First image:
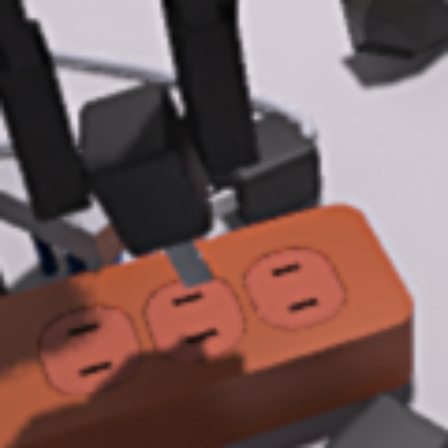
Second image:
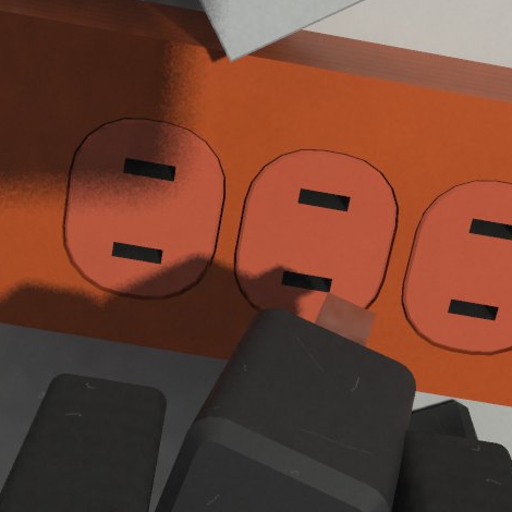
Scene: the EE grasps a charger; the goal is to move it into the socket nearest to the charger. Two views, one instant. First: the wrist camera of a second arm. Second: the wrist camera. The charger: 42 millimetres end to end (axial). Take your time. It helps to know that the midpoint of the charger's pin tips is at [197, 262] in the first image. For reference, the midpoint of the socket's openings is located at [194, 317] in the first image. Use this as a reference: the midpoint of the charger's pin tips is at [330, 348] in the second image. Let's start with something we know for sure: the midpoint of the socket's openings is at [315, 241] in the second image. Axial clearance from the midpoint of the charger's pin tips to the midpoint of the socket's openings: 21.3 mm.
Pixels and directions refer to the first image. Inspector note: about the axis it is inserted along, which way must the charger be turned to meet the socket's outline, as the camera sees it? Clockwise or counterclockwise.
counterclockwise
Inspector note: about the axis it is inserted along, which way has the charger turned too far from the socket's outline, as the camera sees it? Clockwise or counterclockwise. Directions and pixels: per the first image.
clockwise
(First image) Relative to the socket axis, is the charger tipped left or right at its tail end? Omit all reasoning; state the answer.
left
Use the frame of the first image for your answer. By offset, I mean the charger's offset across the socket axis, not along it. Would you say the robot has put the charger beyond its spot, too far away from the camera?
No
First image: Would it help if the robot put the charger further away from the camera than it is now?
Yes
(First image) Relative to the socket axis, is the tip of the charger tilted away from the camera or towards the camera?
away
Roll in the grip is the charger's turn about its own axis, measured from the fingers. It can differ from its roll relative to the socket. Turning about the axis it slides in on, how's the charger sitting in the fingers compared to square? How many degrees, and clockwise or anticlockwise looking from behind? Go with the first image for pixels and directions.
10 degrees clockwise
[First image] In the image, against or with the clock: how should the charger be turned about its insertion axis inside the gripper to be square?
against the clock
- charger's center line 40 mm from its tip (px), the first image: [125, 130]
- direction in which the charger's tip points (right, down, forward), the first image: [0.20, 0.63, 0.75]
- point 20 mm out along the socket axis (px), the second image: [318, 306]
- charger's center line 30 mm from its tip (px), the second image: [276, 488]
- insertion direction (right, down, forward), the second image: [0.01, -0.35, 0.94]
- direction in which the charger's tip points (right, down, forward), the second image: [0.22, -0.31, 0.93]
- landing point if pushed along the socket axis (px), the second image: [325, 275]
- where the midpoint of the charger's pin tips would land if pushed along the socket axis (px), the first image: [210, 328]
